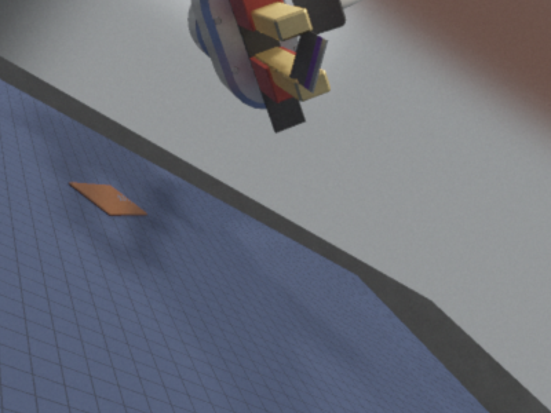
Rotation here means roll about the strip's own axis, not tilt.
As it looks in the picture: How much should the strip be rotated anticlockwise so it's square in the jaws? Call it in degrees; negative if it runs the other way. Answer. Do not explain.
31

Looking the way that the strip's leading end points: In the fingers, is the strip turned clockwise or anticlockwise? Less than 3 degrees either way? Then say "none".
anticlockwise

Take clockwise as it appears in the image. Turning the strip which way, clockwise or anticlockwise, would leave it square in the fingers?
anticlockwise
